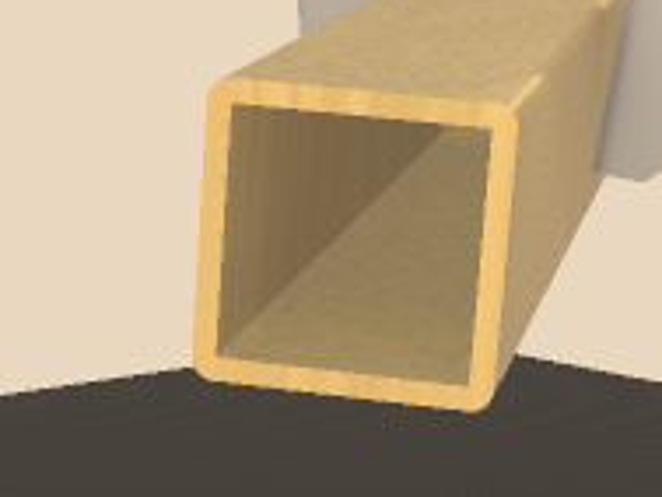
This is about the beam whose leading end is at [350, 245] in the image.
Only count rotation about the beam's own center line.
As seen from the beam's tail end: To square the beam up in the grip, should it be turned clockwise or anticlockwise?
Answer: anticlockwise
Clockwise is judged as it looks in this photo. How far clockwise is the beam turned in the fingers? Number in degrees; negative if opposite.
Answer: -6
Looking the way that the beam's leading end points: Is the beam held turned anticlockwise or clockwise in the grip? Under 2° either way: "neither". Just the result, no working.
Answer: clockwise
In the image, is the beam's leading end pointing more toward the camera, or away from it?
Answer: toward
